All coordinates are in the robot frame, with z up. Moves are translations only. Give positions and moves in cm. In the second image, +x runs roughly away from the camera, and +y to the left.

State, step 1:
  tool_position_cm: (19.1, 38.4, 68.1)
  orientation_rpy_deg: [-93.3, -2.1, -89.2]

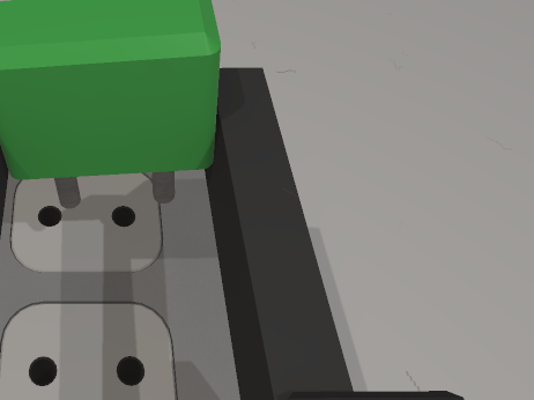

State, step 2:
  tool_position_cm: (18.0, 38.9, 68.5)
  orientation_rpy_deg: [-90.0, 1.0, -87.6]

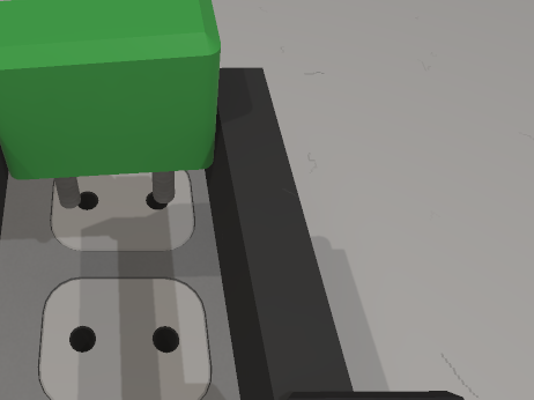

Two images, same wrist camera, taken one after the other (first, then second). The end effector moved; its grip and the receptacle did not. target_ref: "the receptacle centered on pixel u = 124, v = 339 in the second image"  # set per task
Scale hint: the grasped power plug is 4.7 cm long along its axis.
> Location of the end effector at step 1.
(19.1, 38.4, 68.1)
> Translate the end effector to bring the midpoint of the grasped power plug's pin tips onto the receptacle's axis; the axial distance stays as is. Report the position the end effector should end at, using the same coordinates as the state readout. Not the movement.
(16.6, 38.7, 68.5)
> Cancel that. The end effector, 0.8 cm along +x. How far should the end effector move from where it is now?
(0.8, 0.0, 0.0)
